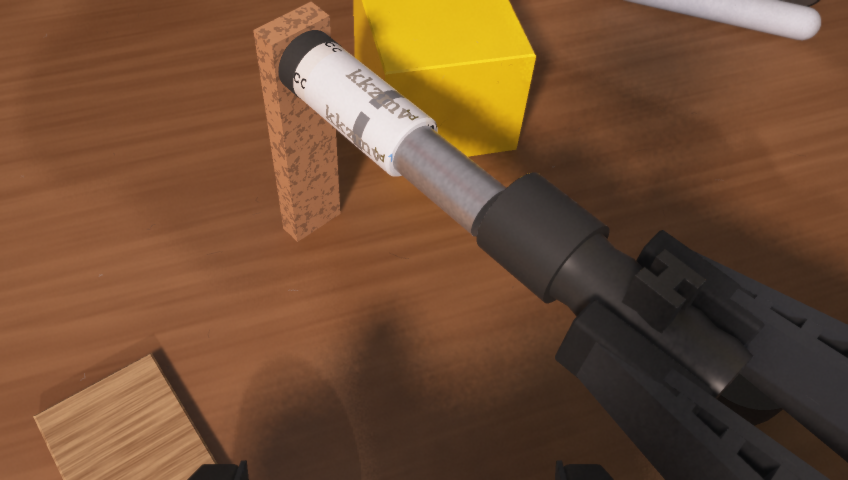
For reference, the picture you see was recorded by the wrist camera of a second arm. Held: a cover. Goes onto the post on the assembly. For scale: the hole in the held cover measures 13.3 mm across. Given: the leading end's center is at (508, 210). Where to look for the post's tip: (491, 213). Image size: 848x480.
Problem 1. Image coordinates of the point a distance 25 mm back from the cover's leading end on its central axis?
(597, 281)

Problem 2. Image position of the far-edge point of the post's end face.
(499, 219)

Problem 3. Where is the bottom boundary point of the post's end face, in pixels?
(473, 235)

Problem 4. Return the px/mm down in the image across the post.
4.5

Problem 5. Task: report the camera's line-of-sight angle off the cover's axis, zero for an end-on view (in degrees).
70 deg

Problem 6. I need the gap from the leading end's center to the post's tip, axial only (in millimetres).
2.9 mm

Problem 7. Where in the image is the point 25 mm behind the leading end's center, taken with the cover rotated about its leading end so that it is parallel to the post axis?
(596, 281)

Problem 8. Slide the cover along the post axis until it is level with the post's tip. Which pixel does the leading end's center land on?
(499, 202)

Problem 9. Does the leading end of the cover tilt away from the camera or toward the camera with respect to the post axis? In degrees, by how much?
0 deg
